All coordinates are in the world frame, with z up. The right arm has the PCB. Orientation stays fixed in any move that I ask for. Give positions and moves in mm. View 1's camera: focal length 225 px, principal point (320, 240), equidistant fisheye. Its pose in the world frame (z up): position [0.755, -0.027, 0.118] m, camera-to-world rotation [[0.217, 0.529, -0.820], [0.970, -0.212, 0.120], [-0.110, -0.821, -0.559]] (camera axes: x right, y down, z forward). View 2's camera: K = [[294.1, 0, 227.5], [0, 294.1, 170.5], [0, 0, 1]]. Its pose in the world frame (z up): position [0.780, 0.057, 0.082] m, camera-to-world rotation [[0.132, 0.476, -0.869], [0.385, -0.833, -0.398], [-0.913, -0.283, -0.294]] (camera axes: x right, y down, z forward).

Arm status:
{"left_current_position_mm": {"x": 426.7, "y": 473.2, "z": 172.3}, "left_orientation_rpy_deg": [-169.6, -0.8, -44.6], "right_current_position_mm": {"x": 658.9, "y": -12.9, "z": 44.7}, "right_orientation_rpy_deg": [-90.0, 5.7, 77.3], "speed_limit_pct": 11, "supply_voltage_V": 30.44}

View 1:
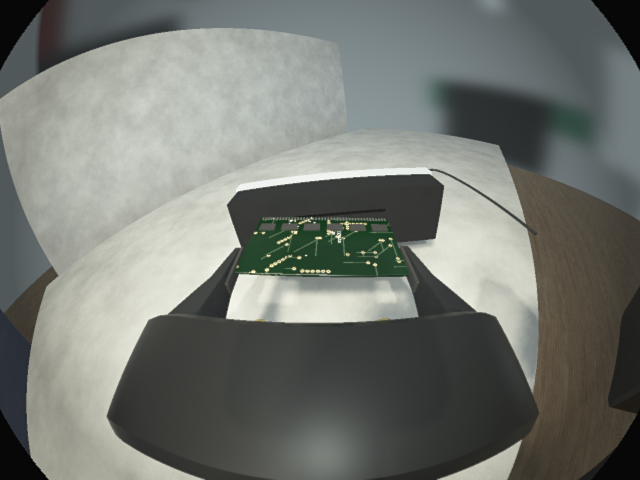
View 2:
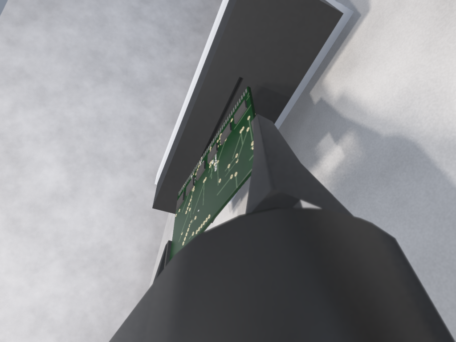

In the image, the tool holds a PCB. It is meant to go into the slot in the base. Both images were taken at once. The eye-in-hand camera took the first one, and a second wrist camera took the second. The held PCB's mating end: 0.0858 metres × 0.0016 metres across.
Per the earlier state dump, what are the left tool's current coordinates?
{"x": 426.7, "y": 473.2, "z": 172.3}
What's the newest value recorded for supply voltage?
30.44 V
